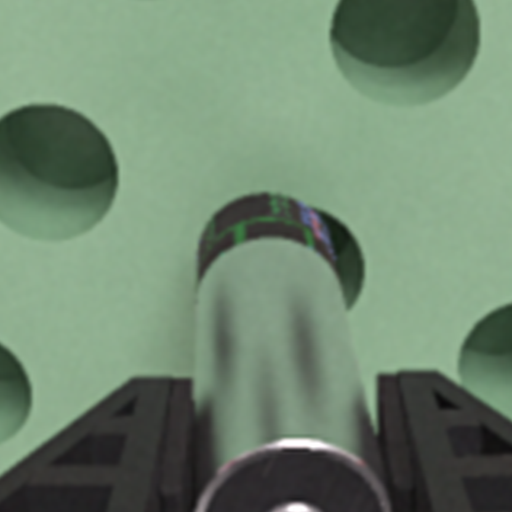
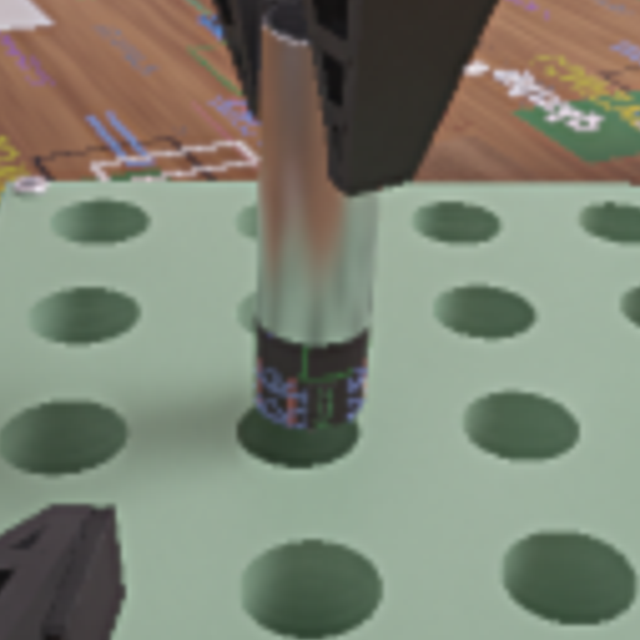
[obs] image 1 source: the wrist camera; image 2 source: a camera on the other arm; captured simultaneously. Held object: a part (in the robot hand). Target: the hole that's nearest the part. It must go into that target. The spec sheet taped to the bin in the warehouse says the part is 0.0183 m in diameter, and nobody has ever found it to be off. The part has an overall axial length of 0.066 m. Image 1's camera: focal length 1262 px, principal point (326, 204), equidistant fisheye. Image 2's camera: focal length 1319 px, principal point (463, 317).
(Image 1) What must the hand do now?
Swing the part's back end 3 deg left, pivoting on its tip. Move the part 4 mm right and 4 mm away from the camera. Then push it straight in.
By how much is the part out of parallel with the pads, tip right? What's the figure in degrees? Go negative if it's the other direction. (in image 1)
-3
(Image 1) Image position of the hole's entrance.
(293, 272)
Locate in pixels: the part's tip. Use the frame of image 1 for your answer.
(264, 254)
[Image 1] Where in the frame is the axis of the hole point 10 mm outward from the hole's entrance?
(294, 302)
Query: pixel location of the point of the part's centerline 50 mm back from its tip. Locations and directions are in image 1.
(284, 444)
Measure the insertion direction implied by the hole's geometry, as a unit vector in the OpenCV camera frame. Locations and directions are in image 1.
[-0.04, -0.35, 0.94]
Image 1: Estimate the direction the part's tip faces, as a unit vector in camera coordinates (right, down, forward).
[-0.08, -0.35, 0.93]
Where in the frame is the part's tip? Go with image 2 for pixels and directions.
(309, 396)
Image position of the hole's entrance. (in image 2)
(298, 430)
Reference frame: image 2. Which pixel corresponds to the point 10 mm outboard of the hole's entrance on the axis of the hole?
(299, 379)
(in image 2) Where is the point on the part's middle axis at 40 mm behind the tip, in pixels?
(320, 181)
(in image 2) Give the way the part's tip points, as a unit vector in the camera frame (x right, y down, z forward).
[-0.11, 0.83, 0.54]
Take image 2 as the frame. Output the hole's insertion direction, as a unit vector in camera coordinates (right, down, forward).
[-0.08, 0.85, 0.51]
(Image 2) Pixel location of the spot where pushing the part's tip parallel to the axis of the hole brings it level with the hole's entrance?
(309, 411)
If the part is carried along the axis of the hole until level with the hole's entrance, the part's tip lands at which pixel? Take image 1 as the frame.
(264, 246)
